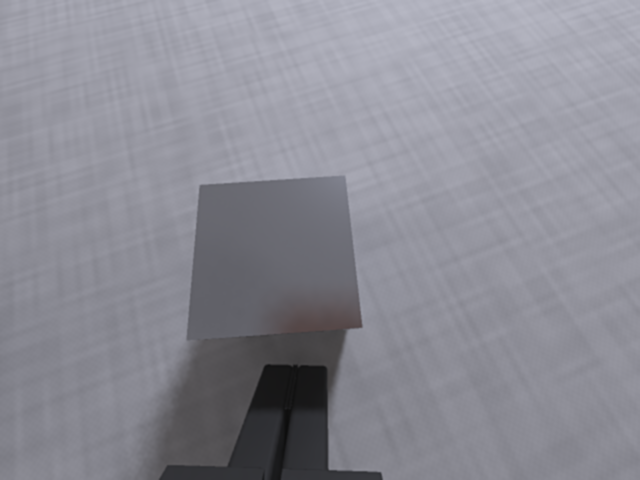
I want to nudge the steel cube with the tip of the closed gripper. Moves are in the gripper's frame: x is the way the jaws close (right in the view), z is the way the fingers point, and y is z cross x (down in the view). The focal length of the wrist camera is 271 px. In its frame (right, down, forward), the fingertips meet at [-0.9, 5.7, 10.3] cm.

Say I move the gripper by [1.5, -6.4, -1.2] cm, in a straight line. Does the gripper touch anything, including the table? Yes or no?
Yes

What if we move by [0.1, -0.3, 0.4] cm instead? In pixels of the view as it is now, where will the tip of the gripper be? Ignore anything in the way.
[299, 375]
